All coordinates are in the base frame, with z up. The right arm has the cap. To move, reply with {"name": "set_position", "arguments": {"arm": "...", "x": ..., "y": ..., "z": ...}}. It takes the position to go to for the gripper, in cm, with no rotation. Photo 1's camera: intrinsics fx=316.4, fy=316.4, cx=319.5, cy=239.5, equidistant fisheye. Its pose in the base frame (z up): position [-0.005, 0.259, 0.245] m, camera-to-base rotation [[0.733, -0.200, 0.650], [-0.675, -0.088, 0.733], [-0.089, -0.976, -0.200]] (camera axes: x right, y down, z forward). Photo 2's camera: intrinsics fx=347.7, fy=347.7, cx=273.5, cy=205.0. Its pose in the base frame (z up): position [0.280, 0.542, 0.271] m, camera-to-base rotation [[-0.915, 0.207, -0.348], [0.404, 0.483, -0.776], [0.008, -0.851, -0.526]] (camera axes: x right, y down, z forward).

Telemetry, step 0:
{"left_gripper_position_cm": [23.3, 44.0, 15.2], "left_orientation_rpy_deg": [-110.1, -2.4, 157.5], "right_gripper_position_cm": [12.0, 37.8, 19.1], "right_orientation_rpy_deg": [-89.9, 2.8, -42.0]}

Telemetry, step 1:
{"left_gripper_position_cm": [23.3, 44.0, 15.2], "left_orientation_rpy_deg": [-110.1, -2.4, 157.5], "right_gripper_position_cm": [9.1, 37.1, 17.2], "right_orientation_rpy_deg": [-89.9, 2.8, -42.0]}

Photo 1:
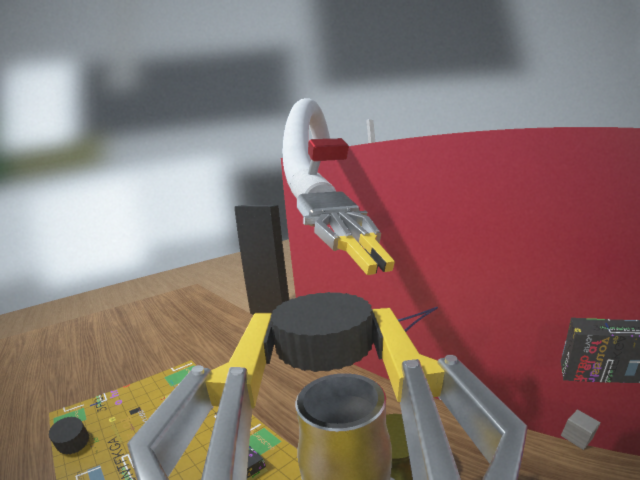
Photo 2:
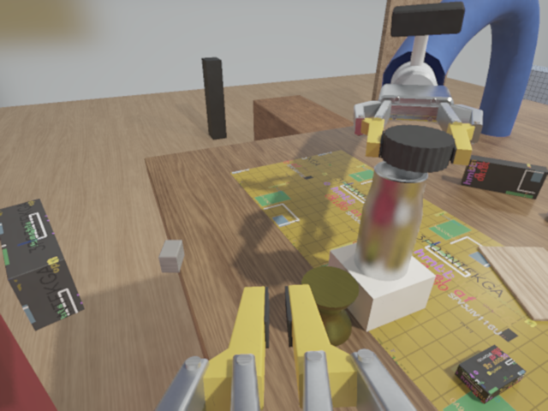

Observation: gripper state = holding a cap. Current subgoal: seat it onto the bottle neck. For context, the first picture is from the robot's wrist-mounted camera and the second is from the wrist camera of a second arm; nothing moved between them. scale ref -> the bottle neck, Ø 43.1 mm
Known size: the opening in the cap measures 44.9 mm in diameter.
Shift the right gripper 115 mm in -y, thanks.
{"name": "set_position", "arguments": {"arm": "right", "x": 9.1, "y": 25.6, "z": 17.2}}
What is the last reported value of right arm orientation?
[-89.9, 2.8, -42.0]
